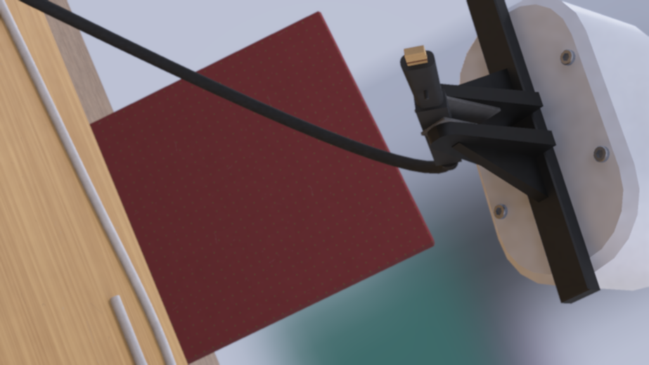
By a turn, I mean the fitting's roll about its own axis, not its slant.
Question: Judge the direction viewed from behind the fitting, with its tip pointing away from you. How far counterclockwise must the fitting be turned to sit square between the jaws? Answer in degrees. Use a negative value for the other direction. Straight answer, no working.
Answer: -7
